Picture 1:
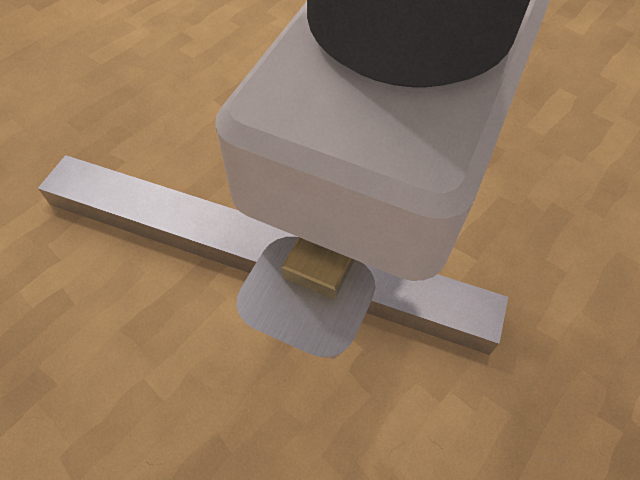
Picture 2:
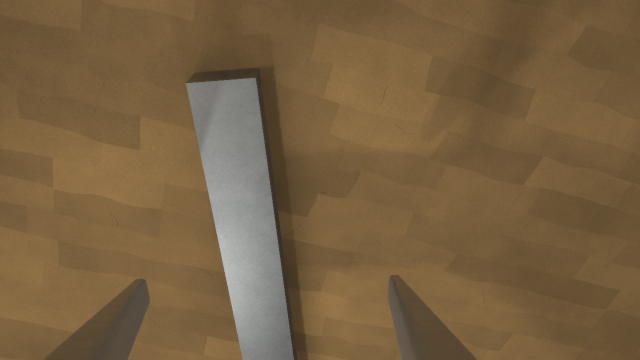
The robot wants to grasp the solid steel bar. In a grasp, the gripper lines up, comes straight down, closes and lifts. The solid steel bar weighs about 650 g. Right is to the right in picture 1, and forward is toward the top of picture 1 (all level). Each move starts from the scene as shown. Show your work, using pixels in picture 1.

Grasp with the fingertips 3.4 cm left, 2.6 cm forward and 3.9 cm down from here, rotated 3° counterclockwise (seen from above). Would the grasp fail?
Open fingertips: [251, 323] and [318, 190]
Their height above the table: 0.8 cm
Way in: clear.
The fingers overlap it by 0.6 cm from their tips.
Width at the pads: 2.4 cm
Once gripped, the pads press on it head-on.
Weight: about 650 g
Center of mass: [260, 247], 1.4 cm horizontally from the middle of where it's gripped
The pads can hold that.
Answer: No

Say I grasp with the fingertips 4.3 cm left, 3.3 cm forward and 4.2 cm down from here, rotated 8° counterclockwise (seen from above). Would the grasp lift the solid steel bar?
Open fingertips: [240, 315] and [295, 182]
Their height above the table: 0.5 cm
Way in: clear.
The fingers overlap it by 0.9 cm from their tips.
Width at the pads: 2.4 cm
Once gripped, the pads press on it head-on.
Weight: about 650 g
Center of mass: [260, 247], 0.3 cm horizontally from the middle of where it's gripped
The pads can hold that.
Answer: Yes

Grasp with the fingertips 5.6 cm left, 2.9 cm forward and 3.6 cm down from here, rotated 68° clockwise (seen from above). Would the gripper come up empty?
Open fingertips: [160, 239] and [326, 248]
Their height above the table: 1.2 cm
Way in: a finger hits the solid steel bar at [326, 252].
Answer: Yes

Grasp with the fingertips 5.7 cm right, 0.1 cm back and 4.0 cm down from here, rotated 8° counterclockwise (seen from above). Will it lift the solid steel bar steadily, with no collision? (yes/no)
Open fingertips: [468, 387] and [490, 233]
Their height above the table: 0.8 cm
Way in: clear.
The fingers overlap it by 0.7 cm from their tips.
Width at the pads: 2.3 cm
Once gripped, the pads press on it head-on.
Weight: about 650 g
Center of mass: [260, 247], 11.0 cm horizontally from the middle of where it's gripped
That's more twist than the pads can resist.
Answer: no

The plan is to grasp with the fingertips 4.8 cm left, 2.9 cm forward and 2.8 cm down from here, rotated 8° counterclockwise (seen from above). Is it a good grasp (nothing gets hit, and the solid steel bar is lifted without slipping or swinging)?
Open fingertips: [225, 309] and [285, 170]
Their height above the table: 2.0 cm
Way in: clear.
Between the pads: nothing. They close 0.5 cm short of it.
Answer: No.
